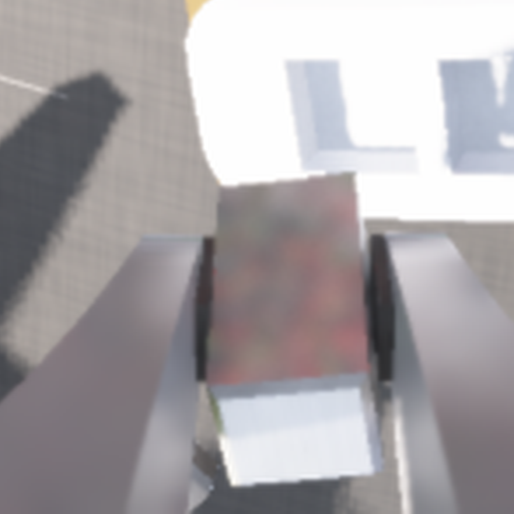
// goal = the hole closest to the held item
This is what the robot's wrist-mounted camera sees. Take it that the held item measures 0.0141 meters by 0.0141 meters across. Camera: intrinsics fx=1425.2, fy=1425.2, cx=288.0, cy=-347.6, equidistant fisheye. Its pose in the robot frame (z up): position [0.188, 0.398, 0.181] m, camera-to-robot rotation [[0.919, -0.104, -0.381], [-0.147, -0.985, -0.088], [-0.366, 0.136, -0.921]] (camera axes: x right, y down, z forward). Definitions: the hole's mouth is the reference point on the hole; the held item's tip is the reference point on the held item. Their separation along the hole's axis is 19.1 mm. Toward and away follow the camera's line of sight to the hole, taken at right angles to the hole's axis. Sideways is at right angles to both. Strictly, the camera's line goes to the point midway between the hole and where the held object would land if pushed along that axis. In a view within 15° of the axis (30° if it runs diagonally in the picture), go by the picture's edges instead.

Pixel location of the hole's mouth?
(351, 117)

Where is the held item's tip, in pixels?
(296, 222)

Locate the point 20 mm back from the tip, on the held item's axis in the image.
(297, 357)

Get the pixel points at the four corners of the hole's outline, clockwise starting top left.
(281, 58), (405, 58), (421, 175), (300, 172)

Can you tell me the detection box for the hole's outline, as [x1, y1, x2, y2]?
[281, 58, 421, 175]

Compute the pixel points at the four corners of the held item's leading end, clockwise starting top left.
(229, 184), (347, 172), (360, 257), (247, 268)

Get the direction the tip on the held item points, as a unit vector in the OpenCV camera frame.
[0.00, -0.31, 0.95]

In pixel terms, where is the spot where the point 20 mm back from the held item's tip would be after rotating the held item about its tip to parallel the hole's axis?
(218, 322)

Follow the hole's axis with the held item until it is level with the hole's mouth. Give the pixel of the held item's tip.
(355, 144)

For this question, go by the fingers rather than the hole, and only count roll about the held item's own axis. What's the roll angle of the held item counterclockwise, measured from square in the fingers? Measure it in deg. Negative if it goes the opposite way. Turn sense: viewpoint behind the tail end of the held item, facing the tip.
7

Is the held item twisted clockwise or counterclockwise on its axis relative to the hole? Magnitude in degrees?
3 degrees clockwise

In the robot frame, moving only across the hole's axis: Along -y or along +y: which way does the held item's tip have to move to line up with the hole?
+y

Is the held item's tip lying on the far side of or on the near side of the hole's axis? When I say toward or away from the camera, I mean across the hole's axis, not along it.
far side

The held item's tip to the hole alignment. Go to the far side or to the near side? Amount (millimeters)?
3 mm to the near side

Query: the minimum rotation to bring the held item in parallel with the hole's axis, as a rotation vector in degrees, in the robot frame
[-13, -19, 0]

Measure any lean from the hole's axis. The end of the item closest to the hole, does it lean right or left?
It leans left.

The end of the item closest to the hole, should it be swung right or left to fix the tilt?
It should be swung right.

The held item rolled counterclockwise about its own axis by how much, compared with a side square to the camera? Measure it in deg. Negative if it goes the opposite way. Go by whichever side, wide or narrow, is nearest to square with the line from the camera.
7

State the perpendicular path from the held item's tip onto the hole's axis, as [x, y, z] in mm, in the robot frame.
[0.0, 3.5, 0.0]
